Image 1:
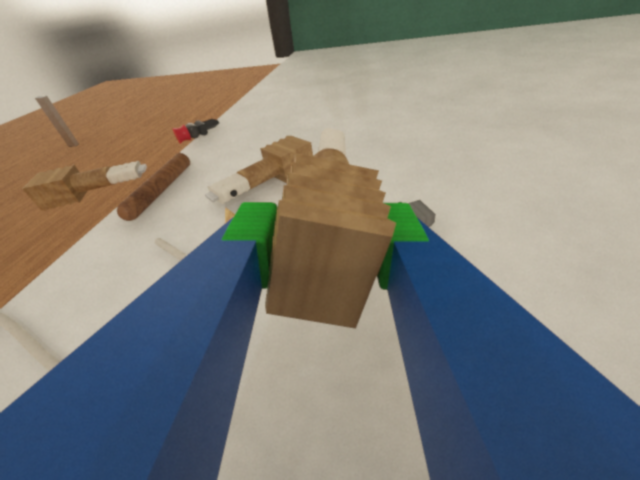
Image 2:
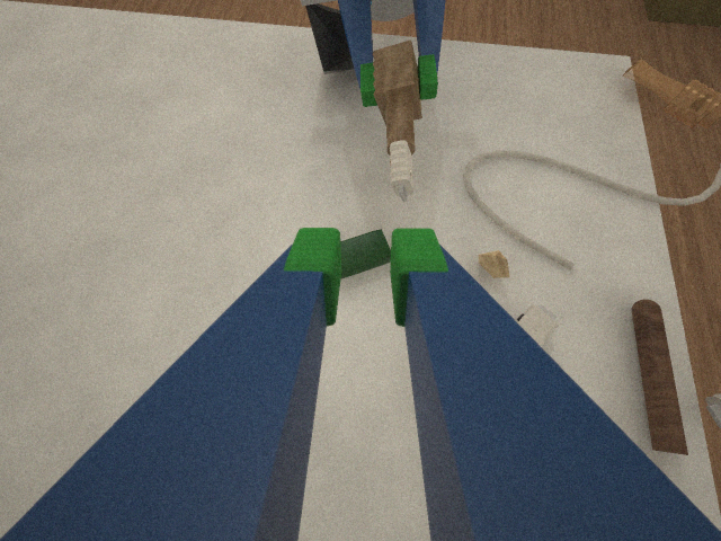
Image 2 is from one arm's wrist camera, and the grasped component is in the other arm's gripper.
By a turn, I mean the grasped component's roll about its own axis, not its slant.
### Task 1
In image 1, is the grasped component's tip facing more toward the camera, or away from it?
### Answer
away
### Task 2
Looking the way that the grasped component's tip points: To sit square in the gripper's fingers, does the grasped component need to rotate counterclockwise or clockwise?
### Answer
counterclockwise
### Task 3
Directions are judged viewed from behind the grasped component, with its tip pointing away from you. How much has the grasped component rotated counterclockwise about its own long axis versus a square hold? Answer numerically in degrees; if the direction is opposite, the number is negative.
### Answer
-11
